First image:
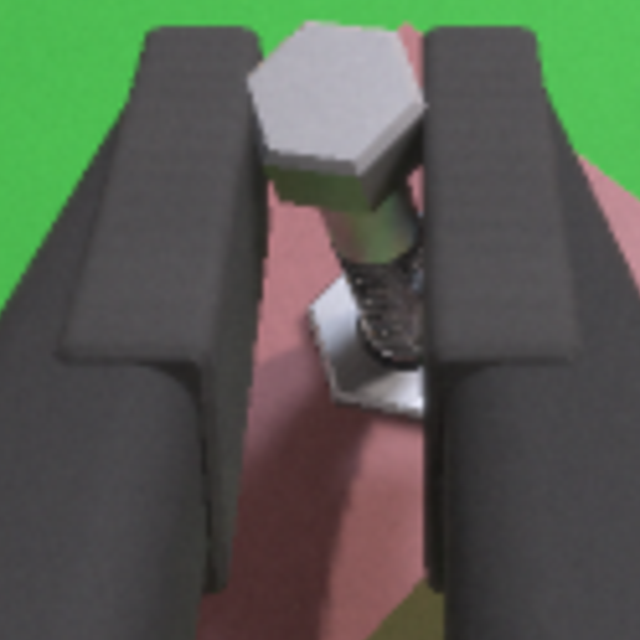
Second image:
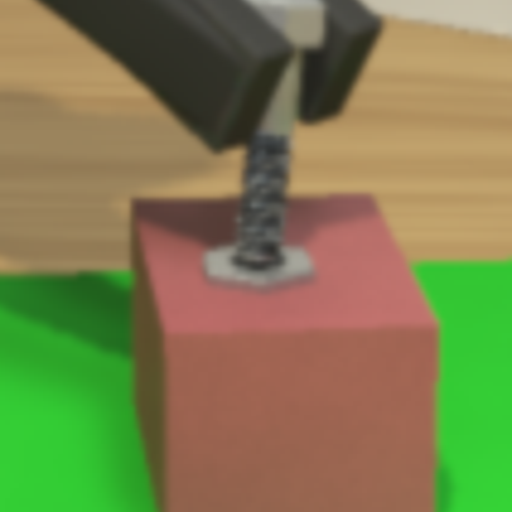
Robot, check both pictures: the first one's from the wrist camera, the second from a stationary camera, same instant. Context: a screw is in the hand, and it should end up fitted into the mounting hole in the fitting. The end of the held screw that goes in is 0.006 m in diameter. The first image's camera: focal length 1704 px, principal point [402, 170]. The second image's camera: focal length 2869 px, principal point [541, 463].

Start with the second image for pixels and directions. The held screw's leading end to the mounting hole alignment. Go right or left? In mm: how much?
0.0 mm

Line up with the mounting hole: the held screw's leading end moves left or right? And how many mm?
0.0 mm

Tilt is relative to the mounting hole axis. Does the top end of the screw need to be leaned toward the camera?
Yes

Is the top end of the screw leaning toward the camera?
No

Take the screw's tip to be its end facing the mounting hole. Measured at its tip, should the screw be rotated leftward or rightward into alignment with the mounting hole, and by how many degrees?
Rightward, 5°

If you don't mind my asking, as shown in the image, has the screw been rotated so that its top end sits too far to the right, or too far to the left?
Its top end sits 5° too far to the right.
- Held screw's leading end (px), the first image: [406, 321]
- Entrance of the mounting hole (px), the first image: [406, 324]
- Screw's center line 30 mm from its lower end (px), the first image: [331, 98]
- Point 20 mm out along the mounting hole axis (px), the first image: [407, 186]
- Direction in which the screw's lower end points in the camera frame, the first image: [0.14, 0.48, 0.86]
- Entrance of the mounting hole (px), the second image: [258, 260]
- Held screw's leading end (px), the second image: [258, 256]
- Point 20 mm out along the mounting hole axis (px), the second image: [258, 95]
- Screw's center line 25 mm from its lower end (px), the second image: [277, 44]
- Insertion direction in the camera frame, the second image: [-0.04, 0.92, 0.38]
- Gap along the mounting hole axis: 0.5 mm
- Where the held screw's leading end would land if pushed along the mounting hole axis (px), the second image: [258, 260]
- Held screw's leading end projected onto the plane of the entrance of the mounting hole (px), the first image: [406, 324]
